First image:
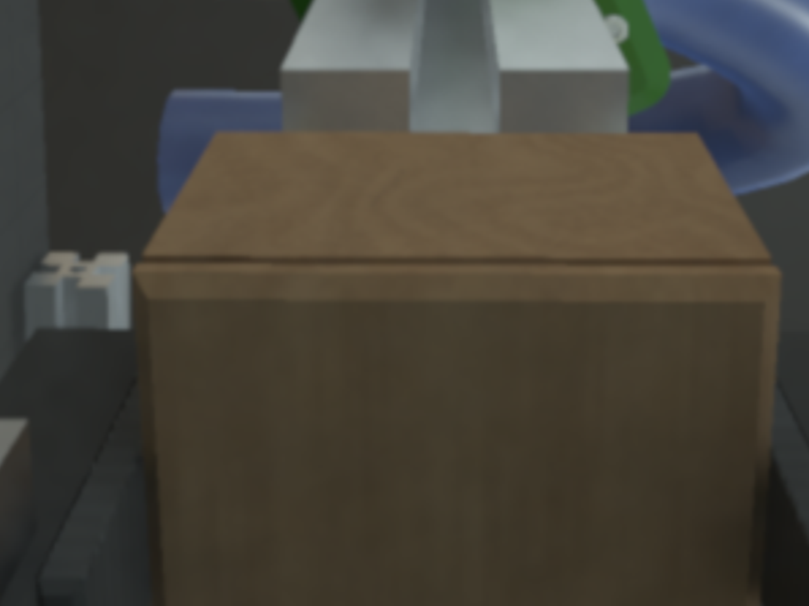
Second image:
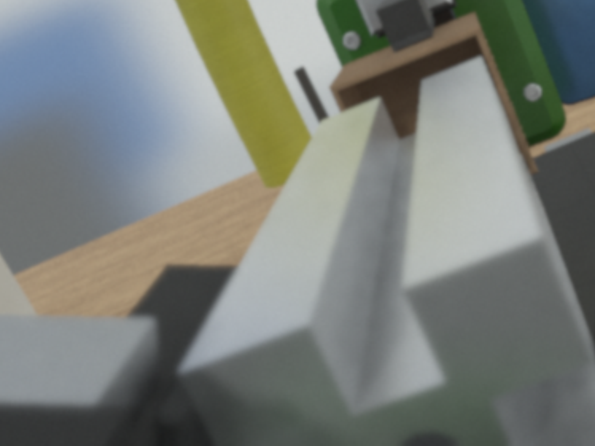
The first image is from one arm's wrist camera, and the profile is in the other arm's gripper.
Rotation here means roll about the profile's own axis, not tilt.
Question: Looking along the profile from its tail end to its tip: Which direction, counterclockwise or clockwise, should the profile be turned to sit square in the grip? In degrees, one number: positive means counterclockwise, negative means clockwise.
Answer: -24
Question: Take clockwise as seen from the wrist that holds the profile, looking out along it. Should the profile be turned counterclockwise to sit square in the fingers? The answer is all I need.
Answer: No
